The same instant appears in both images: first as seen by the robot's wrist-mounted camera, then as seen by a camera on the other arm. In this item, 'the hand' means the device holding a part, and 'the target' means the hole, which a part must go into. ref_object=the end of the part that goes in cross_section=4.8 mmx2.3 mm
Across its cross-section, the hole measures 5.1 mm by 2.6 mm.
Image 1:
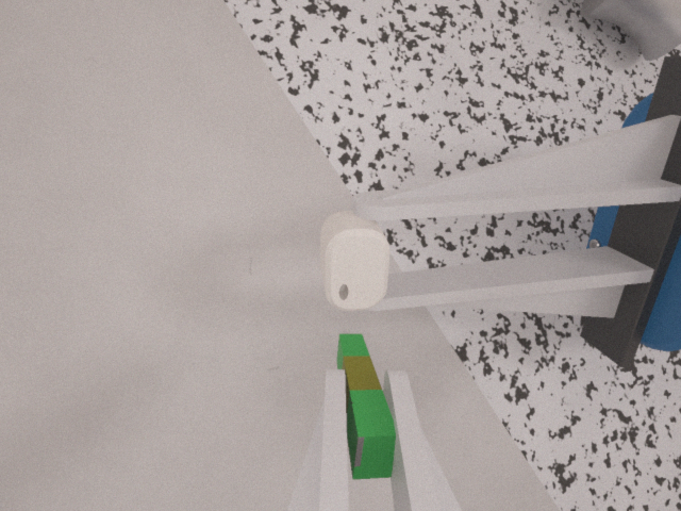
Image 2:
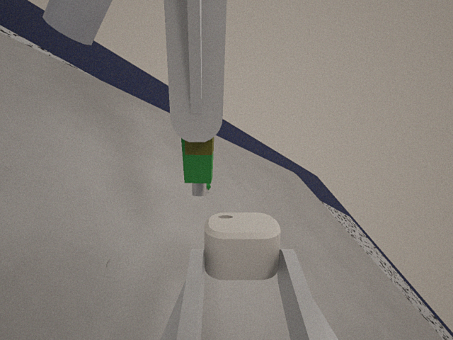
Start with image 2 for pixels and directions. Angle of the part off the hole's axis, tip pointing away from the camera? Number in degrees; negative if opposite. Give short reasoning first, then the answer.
If it were straight, the part would be seen about 69° from end-on
It's seen about 69° from end-on
Its back end leans 69 - 69 = 0°
Final answer: 0
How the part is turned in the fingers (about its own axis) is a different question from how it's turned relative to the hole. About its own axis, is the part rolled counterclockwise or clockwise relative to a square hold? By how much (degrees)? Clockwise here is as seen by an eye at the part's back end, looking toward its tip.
Clockwise, 3°
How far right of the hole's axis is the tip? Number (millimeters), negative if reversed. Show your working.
Tip at (199, 195), hole at (225, 216)
Gap along the axis ≈ 7.9 mm
Pushed straight in, it lands at (199, 216)
Its miss has a component of 25.9 px left
Scale that way ≈ 2.93 px/mm
Offset = 25.9 / 2.93 = 8.8 mm
Final answer: -8.8
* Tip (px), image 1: (346, 335)
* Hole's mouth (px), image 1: (343, 292)
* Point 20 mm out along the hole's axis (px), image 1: (355, 334)
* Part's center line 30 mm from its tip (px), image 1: (366, 421)
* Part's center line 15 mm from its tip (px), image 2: (198, 151)
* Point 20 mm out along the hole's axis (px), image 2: (225, 160)
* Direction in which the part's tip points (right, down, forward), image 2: [-0.01, 0.96, 0.28]
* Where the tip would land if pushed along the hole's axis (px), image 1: (342, 319)
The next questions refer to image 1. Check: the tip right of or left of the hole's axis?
Left
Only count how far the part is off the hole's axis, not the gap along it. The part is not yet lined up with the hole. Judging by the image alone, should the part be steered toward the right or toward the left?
Toward the right
